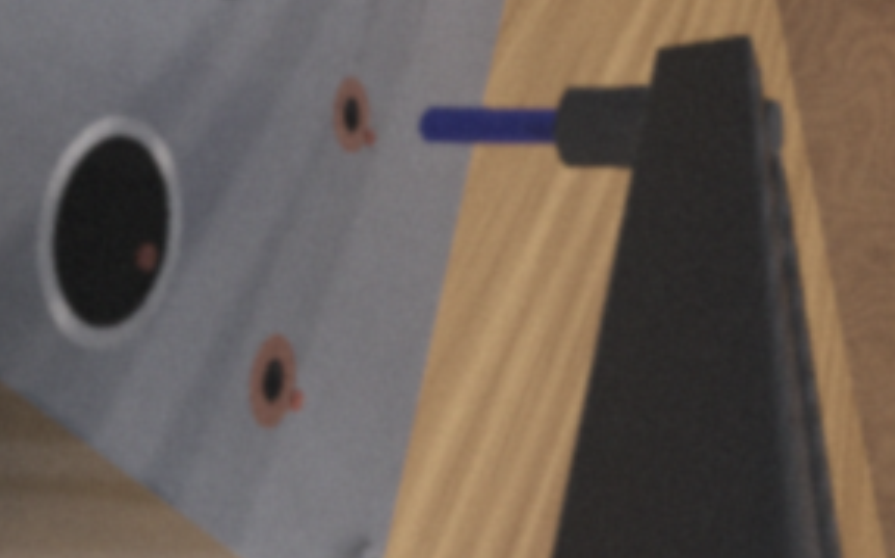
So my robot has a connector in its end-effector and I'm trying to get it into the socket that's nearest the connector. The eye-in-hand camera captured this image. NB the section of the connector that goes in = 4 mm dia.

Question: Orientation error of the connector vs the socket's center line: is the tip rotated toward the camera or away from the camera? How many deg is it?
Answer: away, 6°
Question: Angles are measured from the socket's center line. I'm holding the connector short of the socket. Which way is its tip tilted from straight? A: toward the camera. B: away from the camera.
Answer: B
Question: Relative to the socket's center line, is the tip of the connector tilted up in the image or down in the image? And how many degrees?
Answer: up, 4°
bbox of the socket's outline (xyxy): [342, 95, 360, 133]
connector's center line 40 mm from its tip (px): [767, 127]
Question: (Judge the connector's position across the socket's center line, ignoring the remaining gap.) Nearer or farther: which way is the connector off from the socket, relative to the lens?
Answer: Nearer
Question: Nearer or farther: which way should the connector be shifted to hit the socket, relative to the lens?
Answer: Farther
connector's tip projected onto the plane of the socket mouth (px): [341, 131]
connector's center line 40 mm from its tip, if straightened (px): [776, 96]
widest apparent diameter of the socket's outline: 38 px
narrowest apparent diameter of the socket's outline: 18 px
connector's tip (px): [424, 125]
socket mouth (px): [351, 114]
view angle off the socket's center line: 62°
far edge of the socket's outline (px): [360, 114]
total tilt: 8°
